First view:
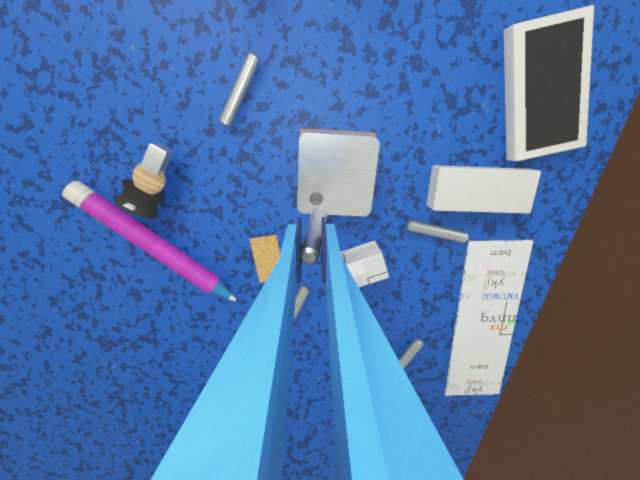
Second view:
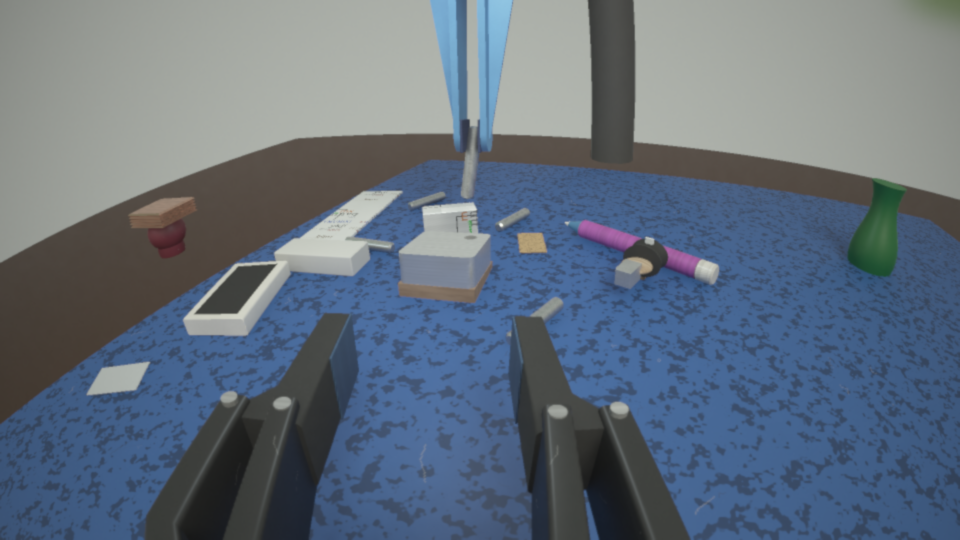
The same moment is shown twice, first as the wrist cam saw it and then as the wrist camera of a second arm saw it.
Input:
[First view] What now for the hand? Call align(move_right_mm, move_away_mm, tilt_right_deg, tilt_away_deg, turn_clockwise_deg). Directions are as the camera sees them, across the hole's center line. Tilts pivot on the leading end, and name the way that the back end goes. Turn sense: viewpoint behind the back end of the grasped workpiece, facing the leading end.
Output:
align(-1.7, 0.2, 7, -6, 0)
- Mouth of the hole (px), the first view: (316, 198)
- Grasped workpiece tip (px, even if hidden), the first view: (319, 212)
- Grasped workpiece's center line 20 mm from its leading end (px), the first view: (315, 229)
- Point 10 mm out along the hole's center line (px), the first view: (316, 203)
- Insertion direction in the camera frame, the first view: [-0.02, -0.41, 0.91]
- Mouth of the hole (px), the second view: (470, 237)
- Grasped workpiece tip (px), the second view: (467, 197)
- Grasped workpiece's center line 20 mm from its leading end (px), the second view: (470, 167)
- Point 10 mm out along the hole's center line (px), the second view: (470, 223)
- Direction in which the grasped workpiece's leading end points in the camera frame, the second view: [-0.12, 0.95, 0.28]
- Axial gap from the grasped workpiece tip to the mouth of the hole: 27.0 mm
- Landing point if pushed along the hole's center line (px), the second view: (468, 237)
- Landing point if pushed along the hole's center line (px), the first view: (319, 198)
